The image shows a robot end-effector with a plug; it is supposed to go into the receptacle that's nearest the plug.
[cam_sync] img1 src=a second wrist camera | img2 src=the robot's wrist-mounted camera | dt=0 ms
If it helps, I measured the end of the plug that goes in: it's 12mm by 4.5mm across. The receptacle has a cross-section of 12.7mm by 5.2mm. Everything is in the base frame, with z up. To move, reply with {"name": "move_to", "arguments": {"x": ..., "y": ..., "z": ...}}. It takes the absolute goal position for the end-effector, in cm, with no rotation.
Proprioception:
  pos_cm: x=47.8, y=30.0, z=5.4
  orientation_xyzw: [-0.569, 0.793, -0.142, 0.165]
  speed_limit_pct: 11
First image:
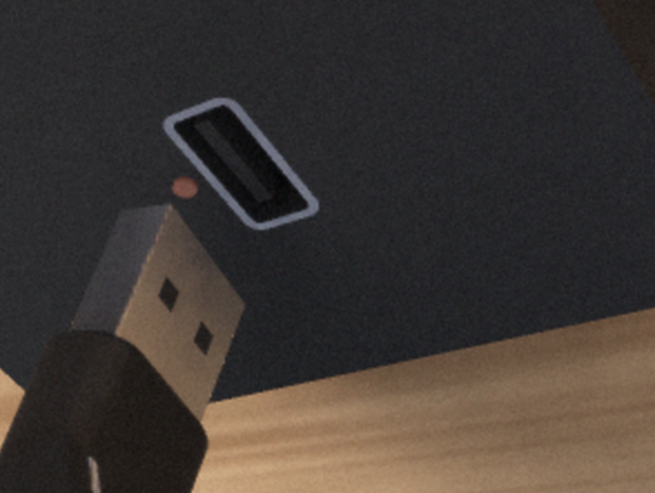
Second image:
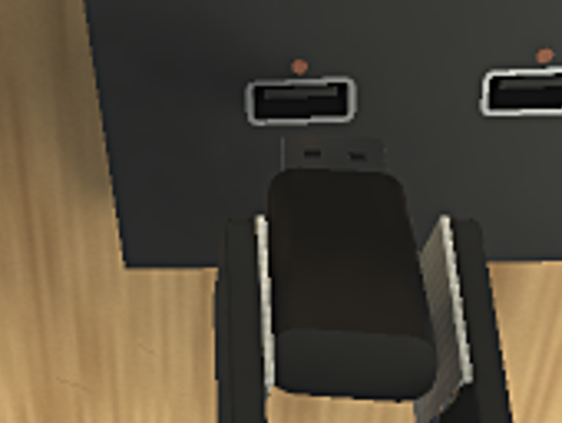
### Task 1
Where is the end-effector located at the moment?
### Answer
x=47.8, y=30.0, z=5.4
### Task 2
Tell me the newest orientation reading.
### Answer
[-0.569, 0.793, -0.142, 0.165]
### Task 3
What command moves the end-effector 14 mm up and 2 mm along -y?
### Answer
{"name": "move_to", "arguments": {"x": 47.8, "y": 29.8, "z": 6.8}}
